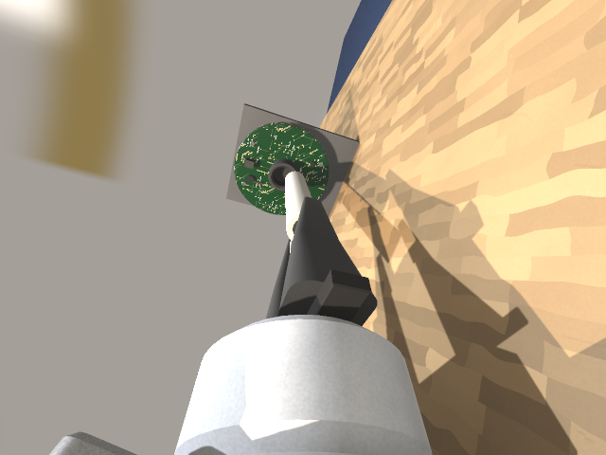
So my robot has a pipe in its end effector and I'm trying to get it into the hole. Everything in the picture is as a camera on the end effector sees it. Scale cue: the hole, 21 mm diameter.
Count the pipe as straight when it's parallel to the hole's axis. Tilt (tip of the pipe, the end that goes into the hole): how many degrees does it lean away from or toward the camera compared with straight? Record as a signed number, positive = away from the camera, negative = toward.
11°
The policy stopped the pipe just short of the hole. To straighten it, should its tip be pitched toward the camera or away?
Its tip should be pitched toward the camera.
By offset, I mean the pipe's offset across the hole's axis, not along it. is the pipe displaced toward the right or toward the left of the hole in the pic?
toward the right
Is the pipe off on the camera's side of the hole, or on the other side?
the other side
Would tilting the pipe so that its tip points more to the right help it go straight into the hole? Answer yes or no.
yes
